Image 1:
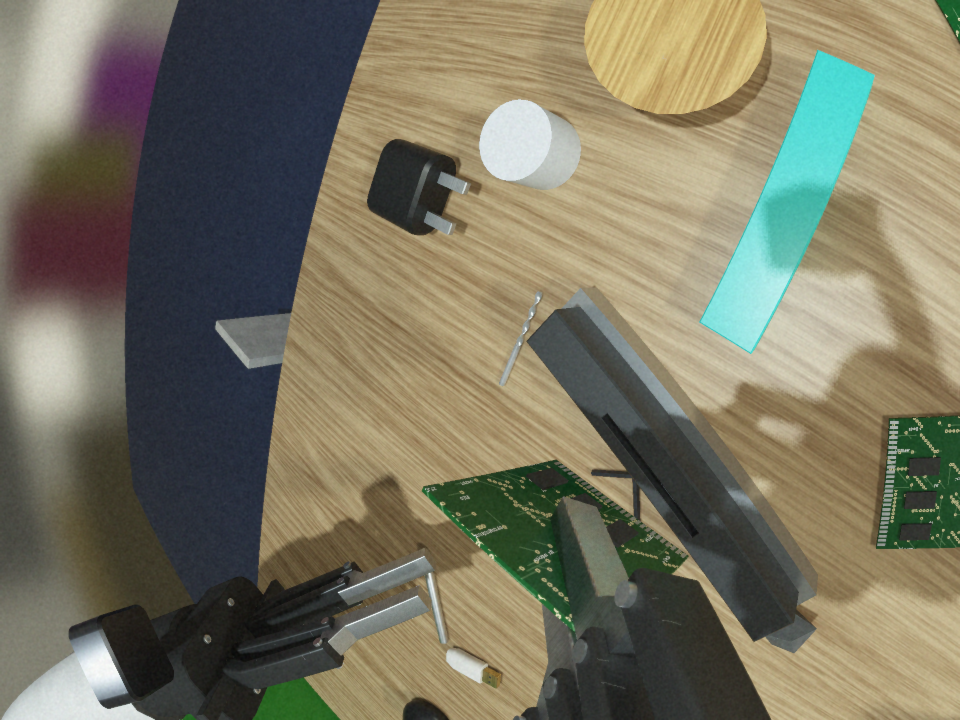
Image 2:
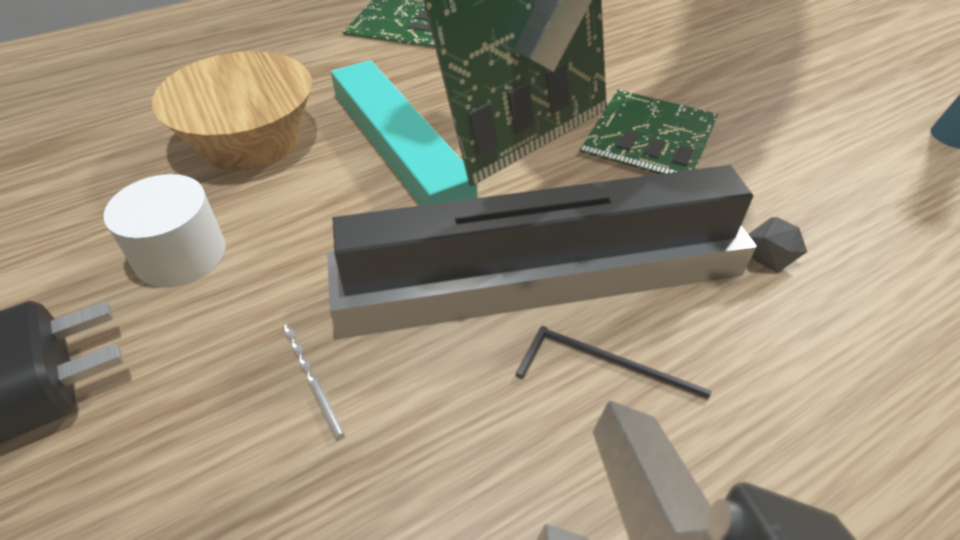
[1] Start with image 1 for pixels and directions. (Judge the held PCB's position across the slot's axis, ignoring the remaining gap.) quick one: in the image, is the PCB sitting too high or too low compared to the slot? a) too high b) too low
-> b
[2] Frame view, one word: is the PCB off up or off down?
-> down
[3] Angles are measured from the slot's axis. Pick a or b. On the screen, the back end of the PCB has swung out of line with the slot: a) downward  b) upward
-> b
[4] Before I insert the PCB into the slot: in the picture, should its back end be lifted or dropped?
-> Dropped
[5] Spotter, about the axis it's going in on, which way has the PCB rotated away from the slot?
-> Counterclockwise
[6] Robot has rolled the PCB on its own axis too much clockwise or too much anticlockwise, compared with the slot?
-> anticlockwise
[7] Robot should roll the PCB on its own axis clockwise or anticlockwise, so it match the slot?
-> clockwise
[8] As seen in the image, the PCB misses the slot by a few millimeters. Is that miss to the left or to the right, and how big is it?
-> To the left, 1 mm
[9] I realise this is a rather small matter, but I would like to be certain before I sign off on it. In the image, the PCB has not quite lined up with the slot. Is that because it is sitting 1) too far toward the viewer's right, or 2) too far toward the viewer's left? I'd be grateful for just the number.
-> 2
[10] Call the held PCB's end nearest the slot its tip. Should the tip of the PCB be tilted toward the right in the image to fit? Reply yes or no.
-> no
